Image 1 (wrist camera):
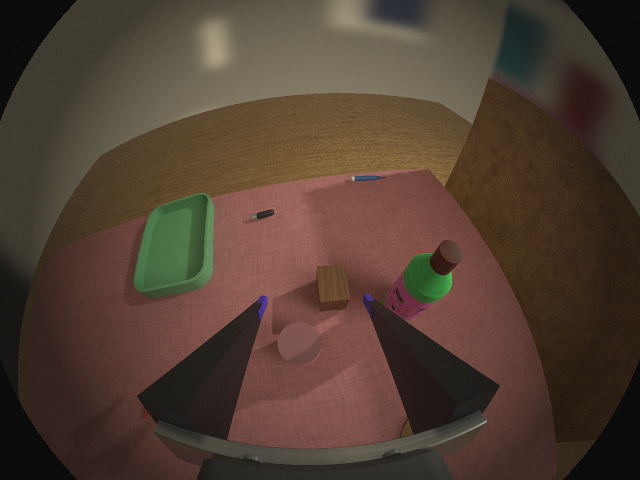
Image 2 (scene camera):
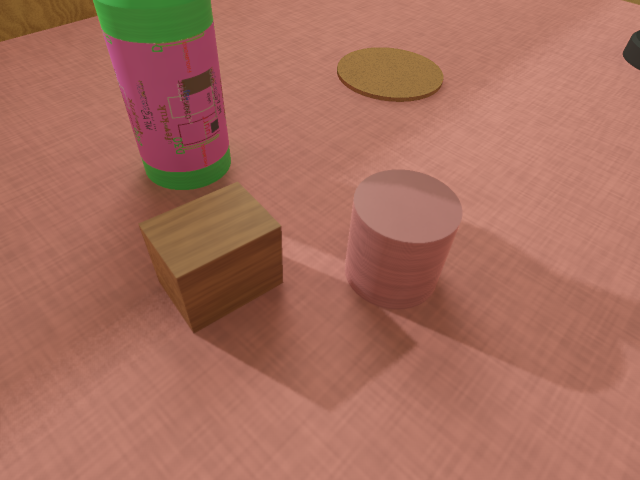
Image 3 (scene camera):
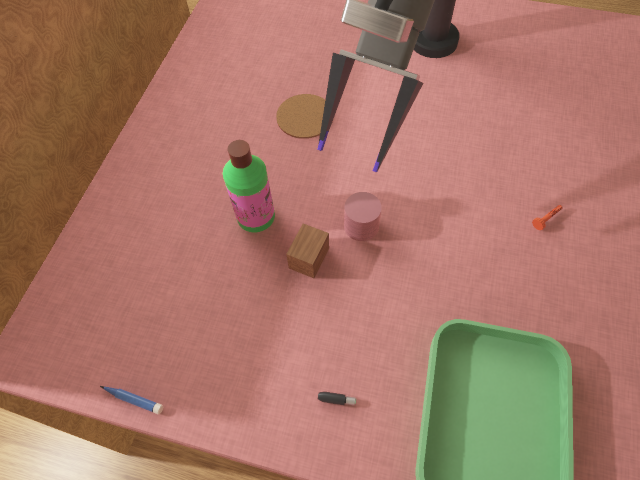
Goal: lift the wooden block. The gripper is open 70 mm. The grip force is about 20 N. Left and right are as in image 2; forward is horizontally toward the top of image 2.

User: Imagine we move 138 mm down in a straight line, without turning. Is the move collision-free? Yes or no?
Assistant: No
